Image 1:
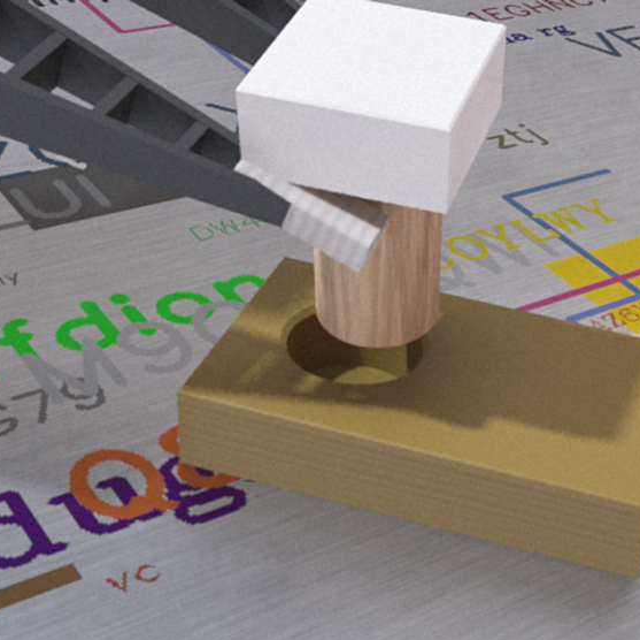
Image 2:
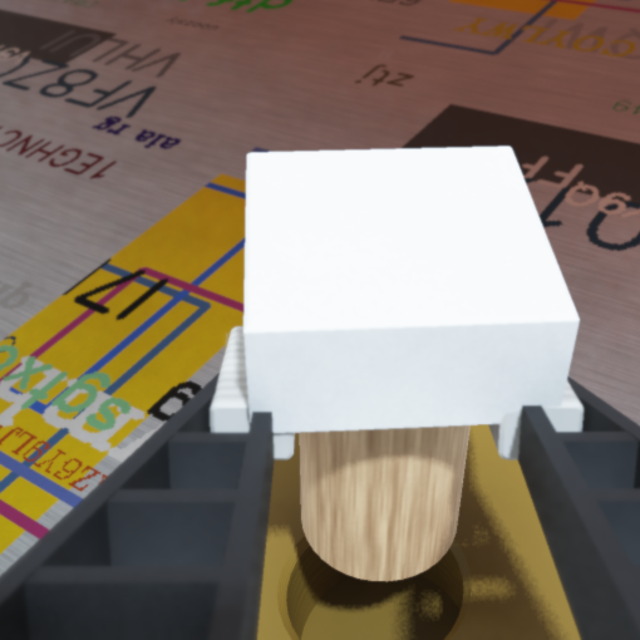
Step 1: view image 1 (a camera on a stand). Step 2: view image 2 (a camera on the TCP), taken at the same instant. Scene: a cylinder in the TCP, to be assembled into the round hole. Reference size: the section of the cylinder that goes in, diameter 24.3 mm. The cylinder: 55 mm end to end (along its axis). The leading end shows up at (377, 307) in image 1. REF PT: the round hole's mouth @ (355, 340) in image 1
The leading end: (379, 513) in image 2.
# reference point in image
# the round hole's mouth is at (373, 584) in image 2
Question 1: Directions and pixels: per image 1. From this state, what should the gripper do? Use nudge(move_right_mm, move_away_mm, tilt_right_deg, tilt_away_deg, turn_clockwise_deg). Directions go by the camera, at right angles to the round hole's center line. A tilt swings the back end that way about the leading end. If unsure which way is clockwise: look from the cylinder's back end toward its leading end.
nudge(-4.0, 3.8, 3, 7, 0)

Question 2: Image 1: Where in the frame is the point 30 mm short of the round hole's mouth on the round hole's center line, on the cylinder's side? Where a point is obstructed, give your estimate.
(362, 209)

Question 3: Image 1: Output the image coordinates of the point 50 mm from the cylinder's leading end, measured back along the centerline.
(377, 81)

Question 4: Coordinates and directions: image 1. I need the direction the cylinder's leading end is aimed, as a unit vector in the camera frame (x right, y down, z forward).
[-0.05, 0.72, 0.69]

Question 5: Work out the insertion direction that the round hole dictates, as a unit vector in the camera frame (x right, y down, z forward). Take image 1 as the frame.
[-0.10, 0.80, 0.60]

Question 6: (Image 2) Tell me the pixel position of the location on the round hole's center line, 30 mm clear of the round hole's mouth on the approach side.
(351, 456)

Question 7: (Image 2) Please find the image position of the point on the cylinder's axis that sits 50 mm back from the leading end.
(393, 257)

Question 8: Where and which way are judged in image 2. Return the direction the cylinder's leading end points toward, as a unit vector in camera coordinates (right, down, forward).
[-0.01, 0.79, 0.61]

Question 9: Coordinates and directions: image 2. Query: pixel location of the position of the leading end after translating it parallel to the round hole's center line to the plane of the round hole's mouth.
(385, 555)

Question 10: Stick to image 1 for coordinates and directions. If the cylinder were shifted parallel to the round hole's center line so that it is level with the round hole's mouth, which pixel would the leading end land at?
(374, 351)

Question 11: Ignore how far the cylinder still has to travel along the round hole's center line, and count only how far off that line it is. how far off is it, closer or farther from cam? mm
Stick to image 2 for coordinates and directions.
farther, 4.9 mm

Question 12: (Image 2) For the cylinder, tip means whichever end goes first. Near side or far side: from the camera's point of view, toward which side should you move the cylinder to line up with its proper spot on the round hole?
Near side

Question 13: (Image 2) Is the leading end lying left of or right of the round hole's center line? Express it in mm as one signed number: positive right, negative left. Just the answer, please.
2.7

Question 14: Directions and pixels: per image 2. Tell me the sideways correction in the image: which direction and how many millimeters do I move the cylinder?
Left, 2.7 mm
